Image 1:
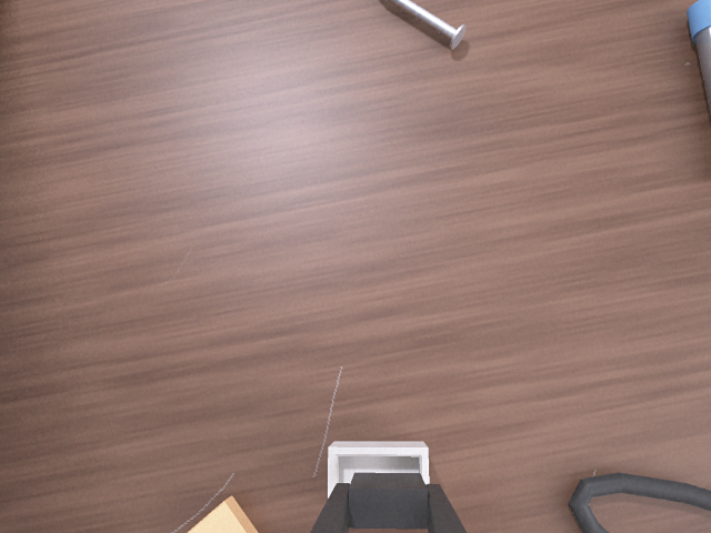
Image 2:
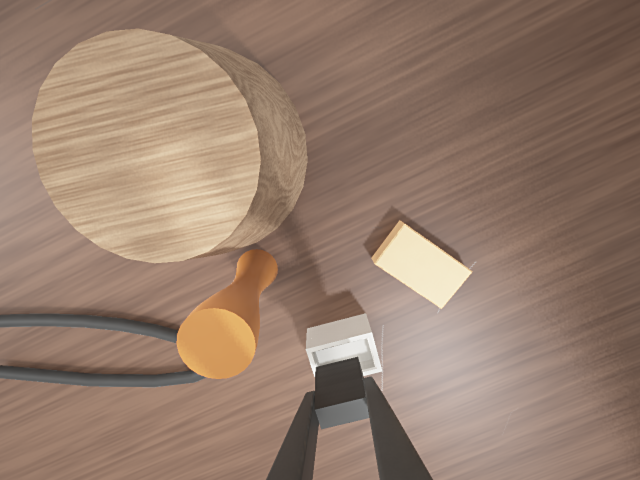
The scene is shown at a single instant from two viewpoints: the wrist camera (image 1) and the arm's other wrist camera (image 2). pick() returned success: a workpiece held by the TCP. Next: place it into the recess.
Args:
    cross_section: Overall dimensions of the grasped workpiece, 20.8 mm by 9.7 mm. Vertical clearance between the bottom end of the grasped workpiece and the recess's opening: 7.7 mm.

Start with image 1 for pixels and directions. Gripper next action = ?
Move the workpiece 3.0 mm to the left. Then slide it straight in.
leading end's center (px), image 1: [387, 489]
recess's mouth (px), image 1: [378, 483]
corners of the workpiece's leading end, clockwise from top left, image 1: [354, 472], [420, 473], [421, 506], [354, 505]
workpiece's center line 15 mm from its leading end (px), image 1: [387, 498]
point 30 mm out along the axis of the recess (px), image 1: [376, 502]
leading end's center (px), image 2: [339, 370]
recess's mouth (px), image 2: [344, 360]
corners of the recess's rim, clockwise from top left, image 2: [313, 352], [367, 339], [375, 367], [322, 381]
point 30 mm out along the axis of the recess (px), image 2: [349, 402]
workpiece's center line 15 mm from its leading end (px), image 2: [341, 391]
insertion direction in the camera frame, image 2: [-0.01, -0.24, 0.97]
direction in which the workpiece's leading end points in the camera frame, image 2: [0.00, -0.24, 0.97]
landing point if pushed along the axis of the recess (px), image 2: [338, 360]
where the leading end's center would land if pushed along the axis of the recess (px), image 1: [387, 484]
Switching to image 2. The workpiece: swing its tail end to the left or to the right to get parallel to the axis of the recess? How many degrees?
0°
